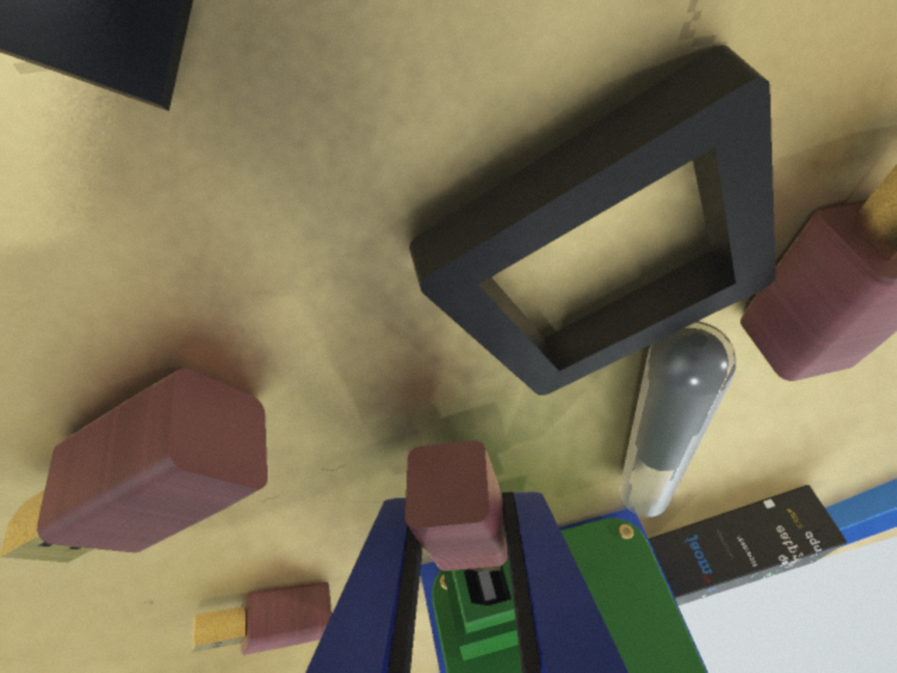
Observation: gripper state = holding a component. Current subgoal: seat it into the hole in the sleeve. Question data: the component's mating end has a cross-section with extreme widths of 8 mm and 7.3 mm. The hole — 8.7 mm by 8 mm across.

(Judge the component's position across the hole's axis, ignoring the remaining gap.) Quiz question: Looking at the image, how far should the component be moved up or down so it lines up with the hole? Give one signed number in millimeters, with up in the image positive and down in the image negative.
-5.0 mm
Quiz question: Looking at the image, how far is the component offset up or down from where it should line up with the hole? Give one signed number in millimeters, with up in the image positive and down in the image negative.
+5.0 mm
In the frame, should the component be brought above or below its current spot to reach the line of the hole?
Below
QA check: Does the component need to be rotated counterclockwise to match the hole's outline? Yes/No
Yes
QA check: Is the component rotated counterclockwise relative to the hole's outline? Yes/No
No
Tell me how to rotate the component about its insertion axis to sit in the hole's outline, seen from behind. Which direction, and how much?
Counterclockwise, 12 degrees
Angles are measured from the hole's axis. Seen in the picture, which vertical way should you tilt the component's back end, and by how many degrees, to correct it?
Down, 4°
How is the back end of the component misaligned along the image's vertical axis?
Tilted up
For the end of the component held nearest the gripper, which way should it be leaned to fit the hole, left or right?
right
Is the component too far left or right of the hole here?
left
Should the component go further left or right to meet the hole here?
right
